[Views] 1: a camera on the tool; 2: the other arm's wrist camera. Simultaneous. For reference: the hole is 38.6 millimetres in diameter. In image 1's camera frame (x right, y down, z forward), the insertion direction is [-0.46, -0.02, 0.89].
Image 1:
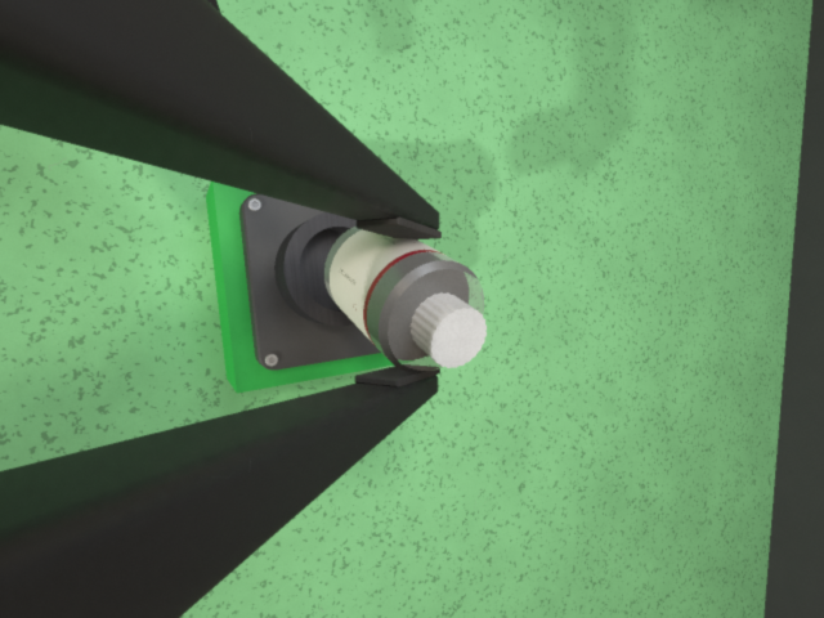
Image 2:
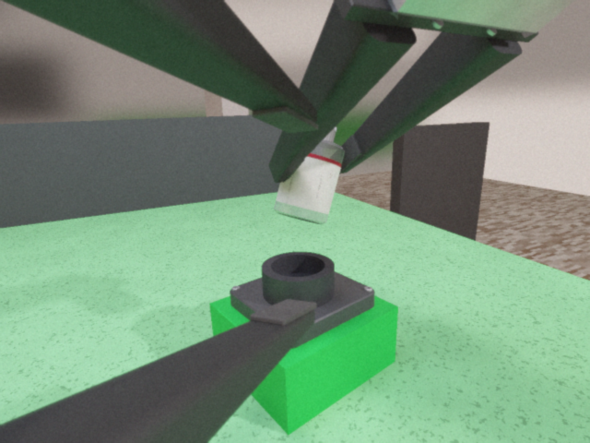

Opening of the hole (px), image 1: (341, 268)
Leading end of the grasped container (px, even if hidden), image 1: (368, 268)
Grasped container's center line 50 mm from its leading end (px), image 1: (432, 317)
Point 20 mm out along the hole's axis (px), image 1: (357, 266)
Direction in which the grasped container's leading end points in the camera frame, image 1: [-0.47, -0.37, 0.80]
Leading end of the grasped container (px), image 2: (299, 218)
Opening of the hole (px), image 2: (297, 265)
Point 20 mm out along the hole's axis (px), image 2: (297, 238)
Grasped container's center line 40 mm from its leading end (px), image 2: (314, 161)
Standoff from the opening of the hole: 34.3 mm
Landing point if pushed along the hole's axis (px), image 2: (300, 264)
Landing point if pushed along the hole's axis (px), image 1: (340, 272)
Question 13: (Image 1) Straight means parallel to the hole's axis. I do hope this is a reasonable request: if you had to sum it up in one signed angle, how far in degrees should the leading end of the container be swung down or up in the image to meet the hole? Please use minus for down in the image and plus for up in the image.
-21°
